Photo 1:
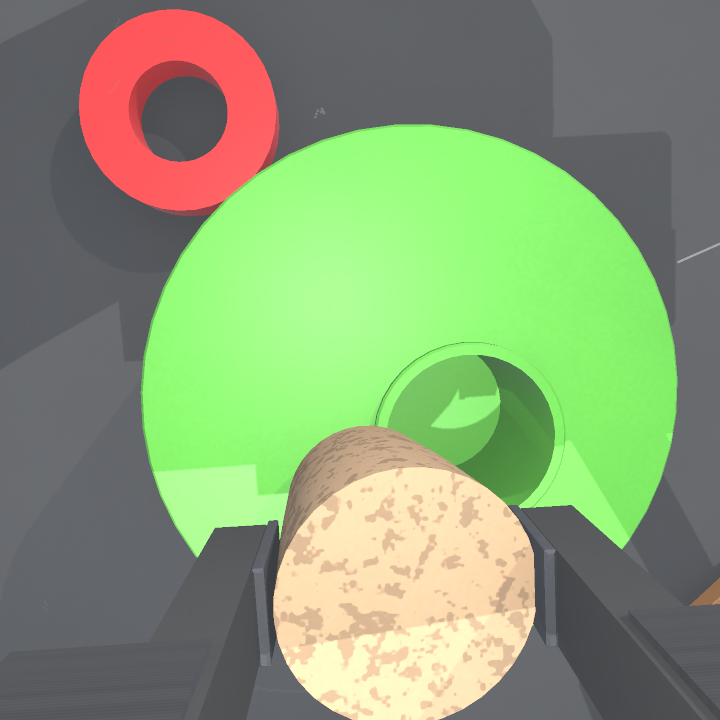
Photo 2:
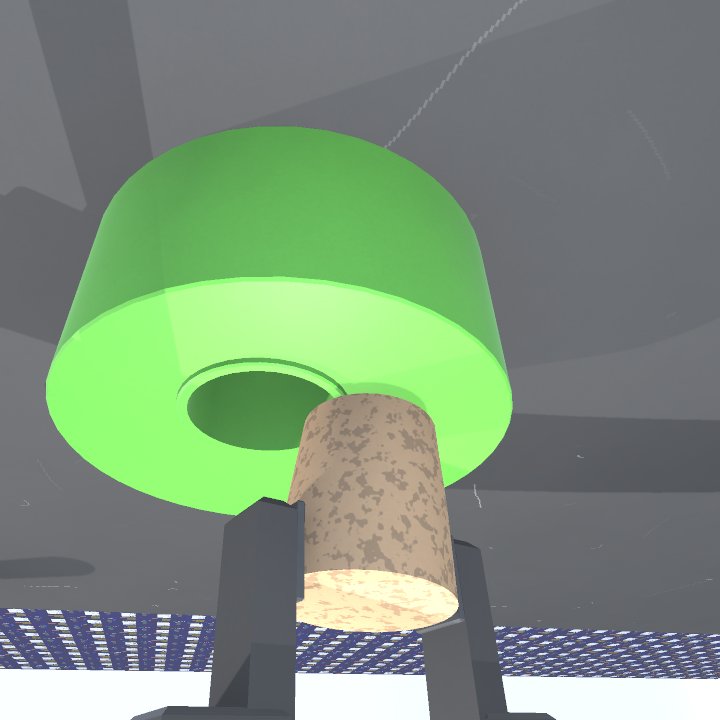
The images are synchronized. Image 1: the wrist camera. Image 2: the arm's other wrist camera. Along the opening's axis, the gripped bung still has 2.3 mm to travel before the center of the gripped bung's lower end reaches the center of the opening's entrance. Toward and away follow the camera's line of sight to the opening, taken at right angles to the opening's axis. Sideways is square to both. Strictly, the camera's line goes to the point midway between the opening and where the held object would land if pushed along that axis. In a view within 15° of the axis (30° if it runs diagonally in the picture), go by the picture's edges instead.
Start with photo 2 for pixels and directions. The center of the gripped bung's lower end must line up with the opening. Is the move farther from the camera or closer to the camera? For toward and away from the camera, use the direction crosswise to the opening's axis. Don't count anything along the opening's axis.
closer
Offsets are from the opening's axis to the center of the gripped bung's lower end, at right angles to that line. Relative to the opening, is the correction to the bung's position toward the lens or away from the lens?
Toward the lens
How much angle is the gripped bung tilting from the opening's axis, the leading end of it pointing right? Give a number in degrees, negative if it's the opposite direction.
4
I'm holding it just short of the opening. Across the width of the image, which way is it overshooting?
To the right.
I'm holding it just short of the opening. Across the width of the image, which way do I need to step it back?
To the left.
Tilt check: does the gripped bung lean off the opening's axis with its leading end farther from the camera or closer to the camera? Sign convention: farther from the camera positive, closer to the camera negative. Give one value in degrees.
3
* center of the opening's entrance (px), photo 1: (471, 439)
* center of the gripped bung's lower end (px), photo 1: (365, 501)
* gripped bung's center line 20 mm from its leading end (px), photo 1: (387, 550)
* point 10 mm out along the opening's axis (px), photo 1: (486, 454)
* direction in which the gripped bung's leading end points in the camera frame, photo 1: [-0.14, -0.10, 0.99]
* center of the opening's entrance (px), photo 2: (264, 414)
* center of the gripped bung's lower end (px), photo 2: (369, 432)
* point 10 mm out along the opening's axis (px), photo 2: (261, 460)
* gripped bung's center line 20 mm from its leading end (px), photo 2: (366, 526)
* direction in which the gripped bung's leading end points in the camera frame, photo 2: [0.04, -0.77, 0.64]
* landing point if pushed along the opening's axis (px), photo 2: (369, 422)
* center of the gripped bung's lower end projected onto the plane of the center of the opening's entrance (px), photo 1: (364, 497)
